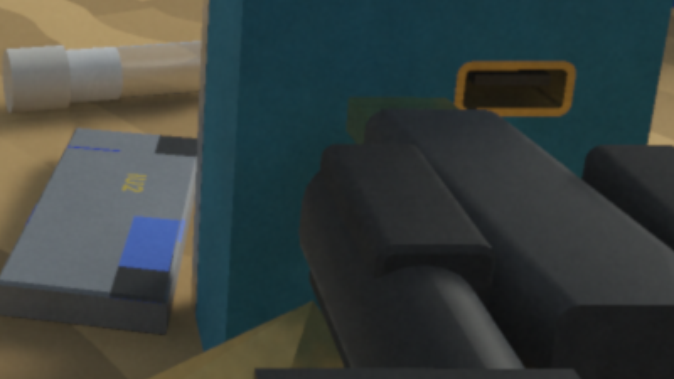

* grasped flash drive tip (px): (395, 114)
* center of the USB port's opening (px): (514, 89)
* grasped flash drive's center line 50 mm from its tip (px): (608, 329)
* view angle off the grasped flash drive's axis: 26°
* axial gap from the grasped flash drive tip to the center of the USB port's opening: 4.9 mm
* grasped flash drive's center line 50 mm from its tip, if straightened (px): (603, 363)
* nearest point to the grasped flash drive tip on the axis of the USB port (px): (531, 103)
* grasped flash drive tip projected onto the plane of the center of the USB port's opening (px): (383, 99)
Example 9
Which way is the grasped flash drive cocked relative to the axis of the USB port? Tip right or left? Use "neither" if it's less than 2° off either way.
neither
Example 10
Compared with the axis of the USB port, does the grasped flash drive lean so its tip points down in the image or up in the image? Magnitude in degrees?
down, 3°
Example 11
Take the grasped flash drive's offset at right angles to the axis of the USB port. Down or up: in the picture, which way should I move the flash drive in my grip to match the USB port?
up
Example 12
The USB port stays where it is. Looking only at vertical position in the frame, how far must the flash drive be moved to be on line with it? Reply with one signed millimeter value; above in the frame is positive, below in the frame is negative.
+1.3 mm
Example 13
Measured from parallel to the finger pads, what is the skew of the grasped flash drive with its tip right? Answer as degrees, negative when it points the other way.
0
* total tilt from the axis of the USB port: 3°
